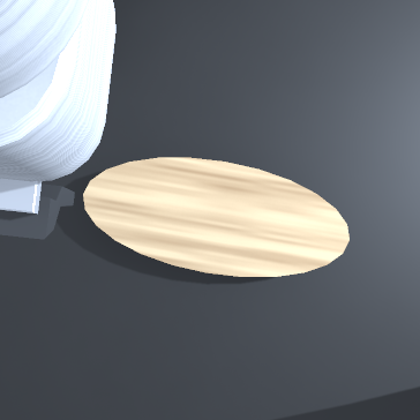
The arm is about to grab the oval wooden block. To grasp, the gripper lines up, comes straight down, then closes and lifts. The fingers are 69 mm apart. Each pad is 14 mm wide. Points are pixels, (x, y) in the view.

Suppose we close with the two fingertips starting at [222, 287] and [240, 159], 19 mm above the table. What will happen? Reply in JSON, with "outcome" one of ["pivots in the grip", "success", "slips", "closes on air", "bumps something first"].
{"outcome": "closes on air"}
